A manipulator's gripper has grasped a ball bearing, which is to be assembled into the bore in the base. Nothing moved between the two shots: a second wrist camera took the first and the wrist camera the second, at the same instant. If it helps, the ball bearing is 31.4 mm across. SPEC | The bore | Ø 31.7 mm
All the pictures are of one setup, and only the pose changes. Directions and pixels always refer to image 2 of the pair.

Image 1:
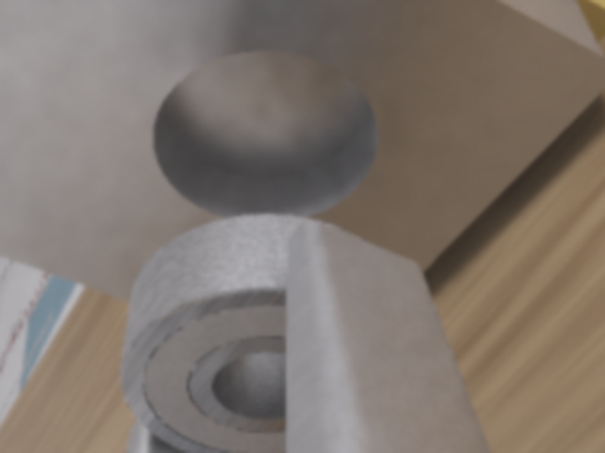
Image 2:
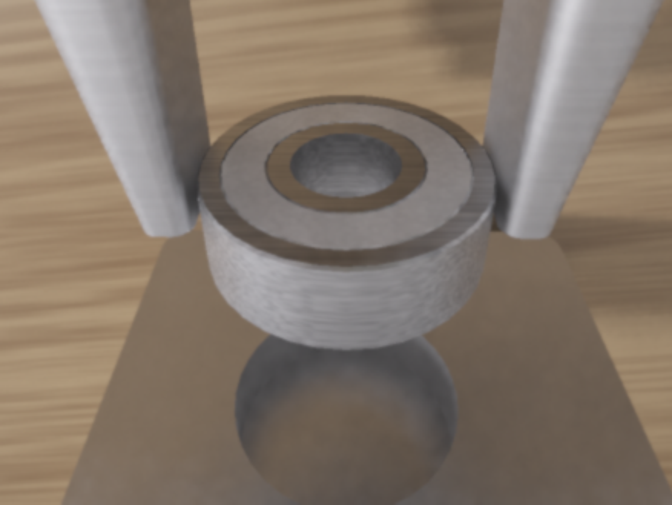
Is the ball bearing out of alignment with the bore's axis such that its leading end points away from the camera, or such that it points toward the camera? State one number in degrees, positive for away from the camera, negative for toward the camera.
0

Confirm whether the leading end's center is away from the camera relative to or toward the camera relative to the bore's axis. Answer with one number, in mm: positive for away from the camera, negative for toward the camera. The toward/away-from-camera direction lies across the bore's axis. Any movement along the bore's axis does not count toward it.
0

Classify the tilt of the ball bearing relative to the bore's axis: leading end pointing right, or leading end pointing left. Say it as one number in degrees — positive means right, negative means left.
0

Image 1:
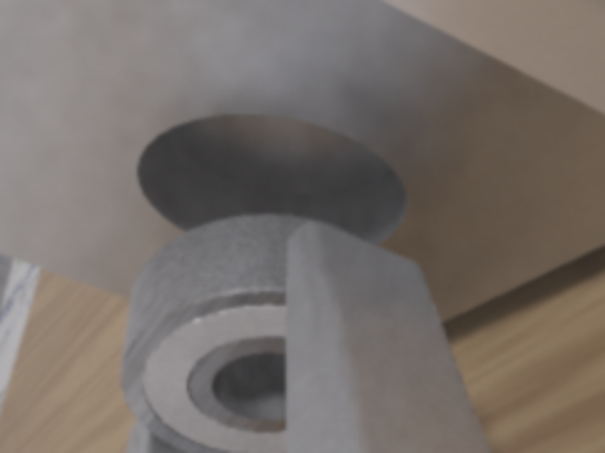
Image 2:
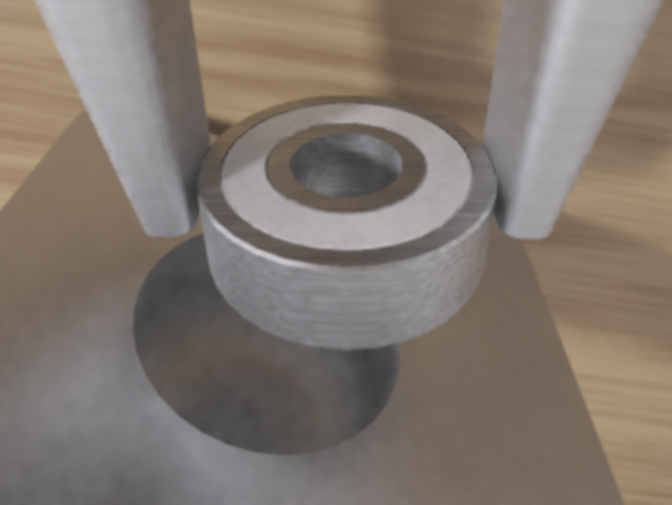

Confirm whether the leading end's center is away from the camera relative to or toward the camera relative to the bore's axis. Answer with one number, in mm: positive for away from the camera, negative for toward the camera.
5

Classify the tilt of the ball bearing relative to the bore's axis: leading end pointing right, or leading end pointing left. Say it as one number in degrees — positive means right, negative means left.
17

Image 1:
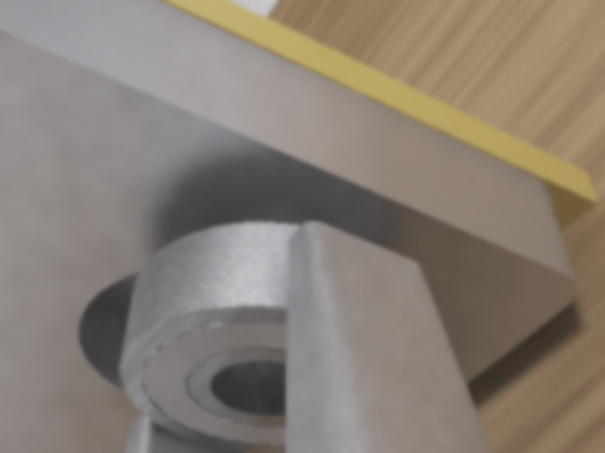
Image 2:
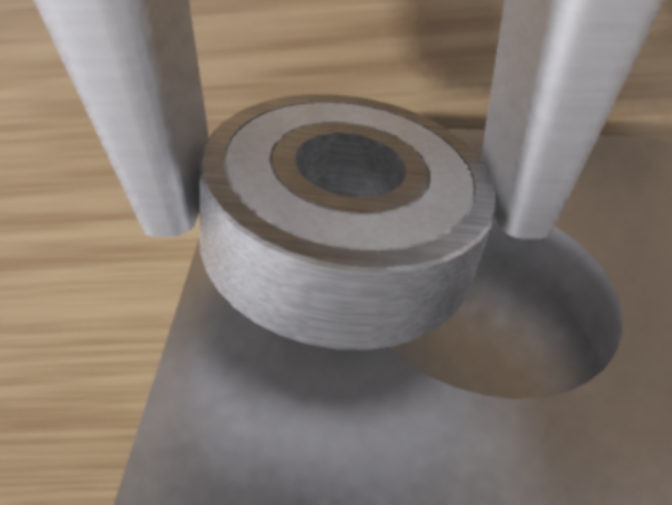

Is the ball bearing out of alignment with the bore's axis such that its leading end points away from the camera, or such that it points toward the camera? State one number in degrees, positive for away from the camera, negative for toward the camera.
-1

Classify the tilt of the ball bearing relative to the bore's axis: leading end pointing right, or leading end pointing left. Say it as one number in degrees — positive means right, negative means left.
-5

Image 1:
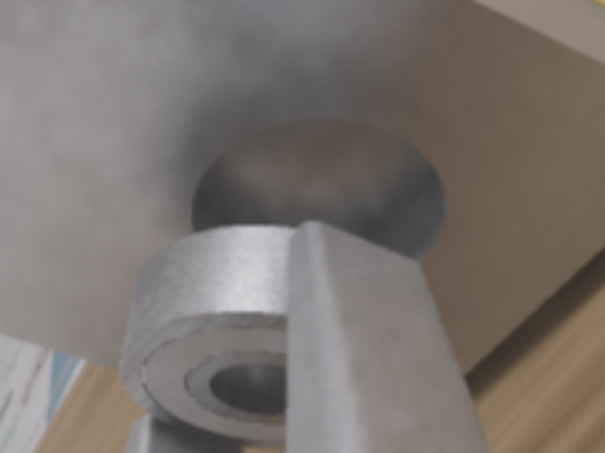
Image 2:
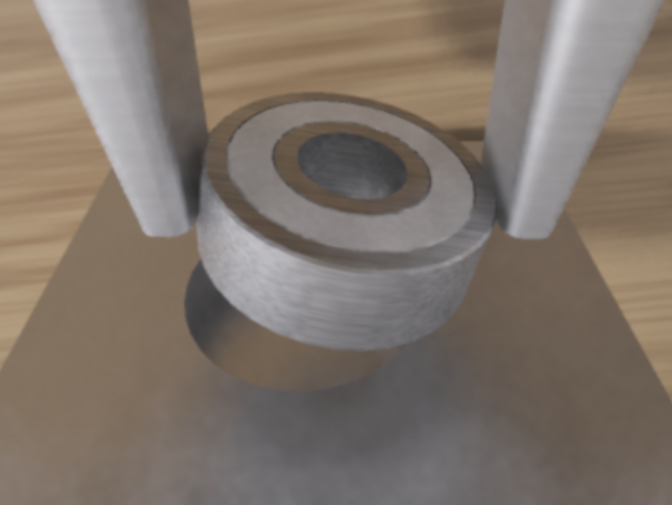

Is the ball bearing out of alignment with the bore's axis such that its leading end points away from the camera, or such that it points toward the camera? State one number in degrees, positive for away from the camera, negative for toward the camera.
1

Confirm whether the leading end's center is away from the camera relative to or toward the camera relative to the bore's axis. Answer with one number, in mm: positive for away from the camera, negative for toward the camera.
-5

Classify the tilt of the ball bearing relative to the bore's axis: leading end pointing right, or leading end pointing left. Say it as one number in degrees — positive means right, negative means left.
-10

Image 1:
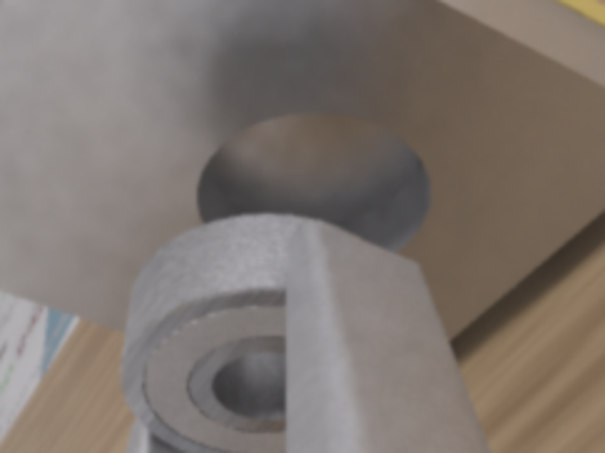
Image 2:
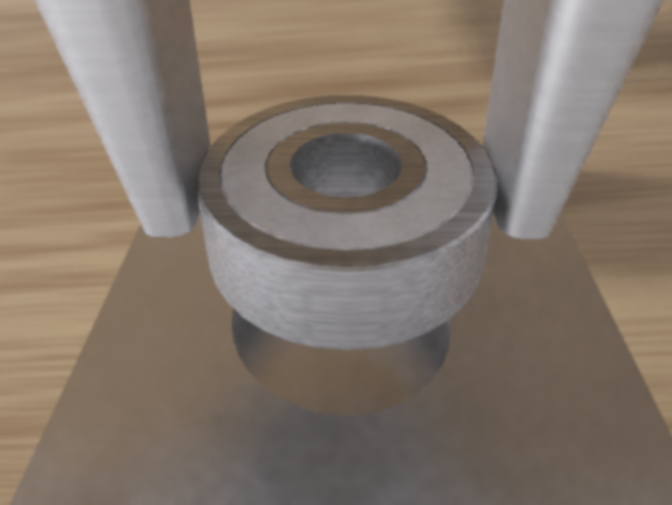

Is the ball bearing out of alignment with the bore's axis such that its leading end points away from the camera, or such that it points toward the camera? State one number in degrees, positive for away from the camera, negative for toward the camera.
0

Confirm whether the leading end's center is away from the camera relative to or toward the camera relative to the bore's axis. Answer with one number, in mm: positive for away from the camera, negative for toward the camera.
-7

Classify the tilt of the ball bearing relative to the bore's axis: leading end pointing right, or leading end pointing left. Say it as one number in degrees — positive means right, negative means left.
3
